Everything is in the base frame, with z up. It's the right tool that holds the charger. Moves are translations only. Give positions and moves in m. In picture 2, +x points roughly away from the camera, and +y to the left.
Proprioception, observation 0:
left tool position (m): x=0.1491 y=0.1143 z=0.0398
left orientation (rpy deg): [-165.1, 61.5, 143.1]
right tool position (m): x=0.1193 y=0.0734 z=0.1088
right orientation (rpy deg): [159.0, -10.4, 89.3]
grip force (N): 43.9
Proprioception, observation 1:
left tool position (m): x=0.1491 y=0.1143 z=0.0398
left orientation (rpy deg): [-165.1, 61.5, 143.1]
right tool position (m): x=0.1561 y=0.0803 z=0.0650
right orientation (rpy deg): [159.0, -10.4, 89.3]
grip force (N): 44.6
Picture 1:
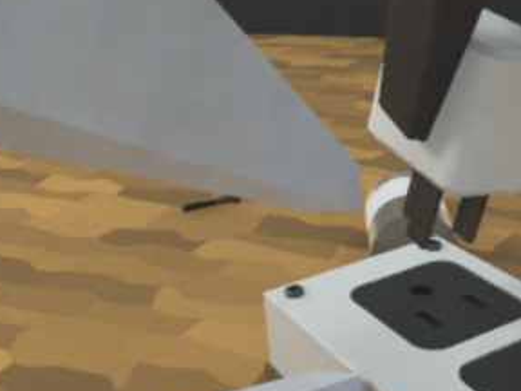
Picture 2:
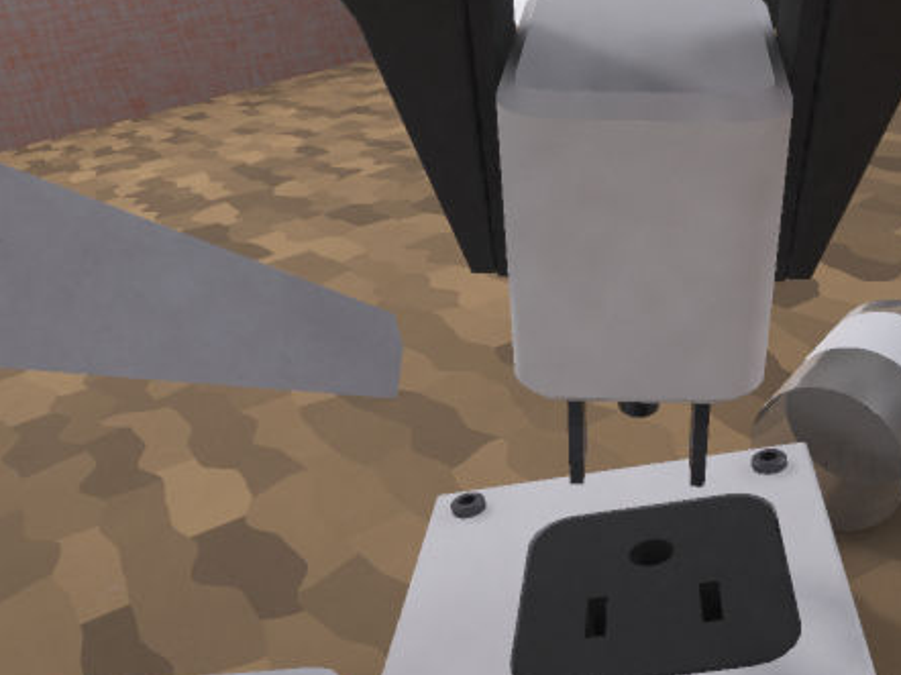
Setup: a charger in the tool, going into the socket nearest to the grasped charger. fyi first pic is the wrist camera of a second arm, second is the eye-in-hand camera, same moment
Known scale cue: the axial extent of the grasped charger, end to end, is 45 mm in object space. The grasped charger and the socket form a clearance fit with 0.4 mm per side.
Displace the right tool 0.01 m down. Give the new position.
x=0.1561 y=0.0803 z=0.0550
